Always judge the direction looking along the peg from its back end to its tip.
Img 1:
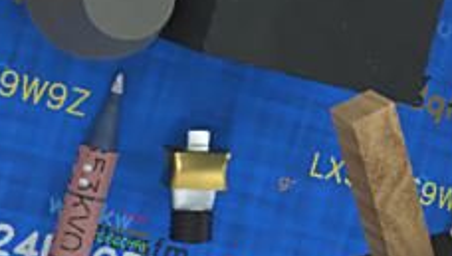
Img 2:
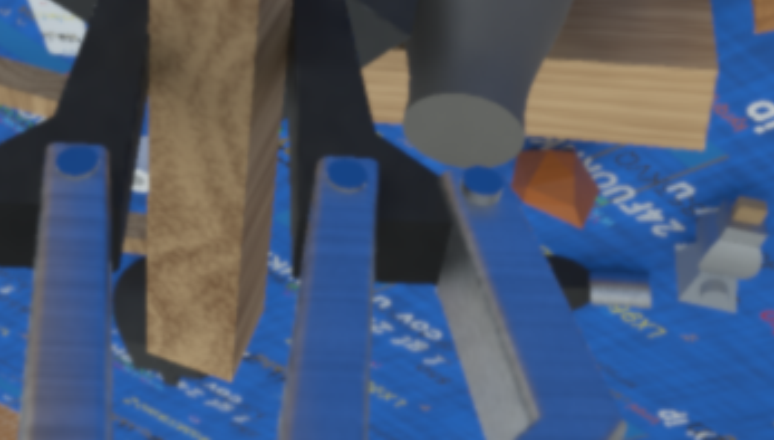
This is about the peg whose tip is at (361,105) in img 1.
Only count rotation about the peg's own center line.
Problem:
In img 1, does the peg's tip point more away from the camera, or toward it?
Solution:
Toward

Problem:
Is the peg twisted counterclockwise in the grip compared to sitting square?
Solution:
No

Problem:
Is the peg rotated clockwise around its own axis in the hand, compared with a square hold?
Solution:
Yes
